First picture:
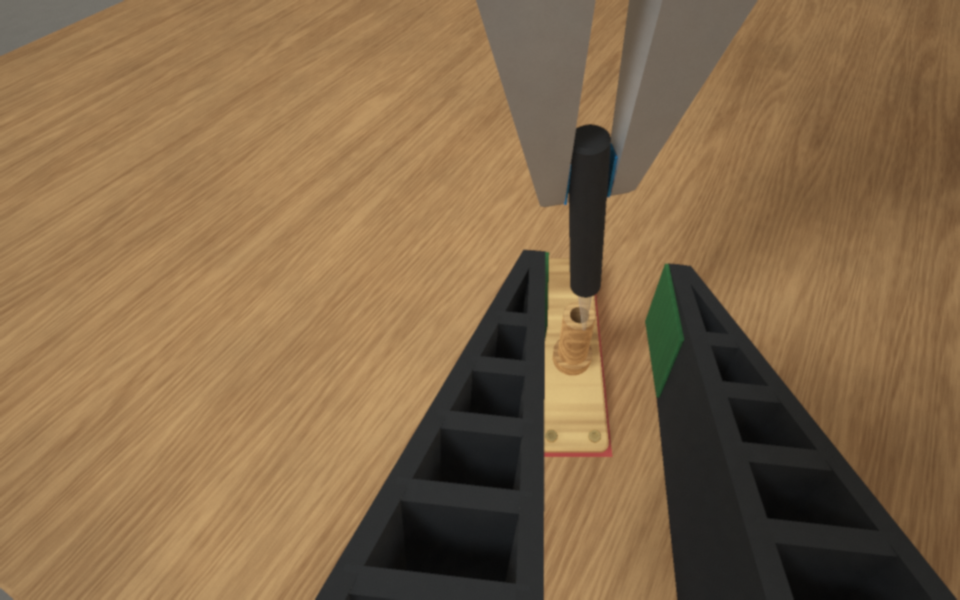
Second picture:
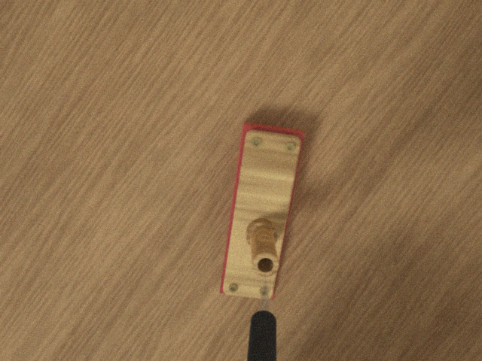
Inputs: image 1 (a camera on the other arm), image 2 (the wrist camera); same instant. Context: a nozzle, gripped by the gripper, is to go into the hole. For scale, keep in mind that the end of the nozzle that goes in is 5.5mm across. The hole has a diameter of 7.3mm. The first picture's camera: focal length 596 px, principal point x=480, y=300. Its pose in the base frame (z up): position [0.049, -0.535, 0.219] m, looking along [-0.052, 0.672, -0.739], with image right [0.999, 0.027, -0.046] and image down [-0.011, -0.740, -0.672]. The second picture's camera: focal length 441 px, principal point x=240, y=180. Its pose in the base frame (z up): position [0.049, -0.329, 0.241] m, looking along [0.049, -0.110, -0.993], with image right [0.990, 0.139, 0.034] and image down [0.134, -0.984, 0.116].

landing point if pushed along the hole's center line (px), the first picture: x=583, y=331
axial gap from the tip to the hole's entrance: 2 mm
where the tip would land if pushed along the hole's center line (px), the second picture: x=265, y=279
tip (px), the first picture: x=584, y=329
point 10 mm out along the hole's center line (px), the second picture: x=266, y=276
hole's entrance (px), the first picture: x=579, y=315

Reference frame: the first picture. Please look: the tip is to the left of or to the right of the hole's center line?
right

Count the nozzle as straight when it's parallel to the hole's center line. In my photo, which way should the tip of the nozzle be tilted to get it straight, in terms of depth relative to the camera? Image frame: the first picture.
Toward the camera

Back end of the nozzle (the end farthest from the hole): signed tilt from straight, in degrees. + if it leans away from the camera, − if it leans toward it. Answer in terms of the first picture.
-1.8°
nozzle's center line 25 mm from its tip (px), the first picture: x=585, y=293
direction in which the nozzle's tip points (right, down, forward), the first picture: [0.14, 0.51, 0.85]
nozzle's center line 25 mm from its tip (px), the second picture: x=263, y=313
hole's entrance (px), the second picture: x=265, y=265

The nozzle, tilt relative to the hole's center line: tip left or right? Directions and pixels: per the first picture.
right

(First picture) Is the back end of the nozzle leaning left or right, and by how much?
Left, 4.6°
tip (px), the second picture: x=265, y=281

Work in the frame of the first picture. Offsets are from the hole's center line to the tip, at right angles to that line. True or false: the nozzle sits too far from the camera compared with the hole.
False
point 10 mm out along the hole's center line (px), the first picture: x=582, y=301
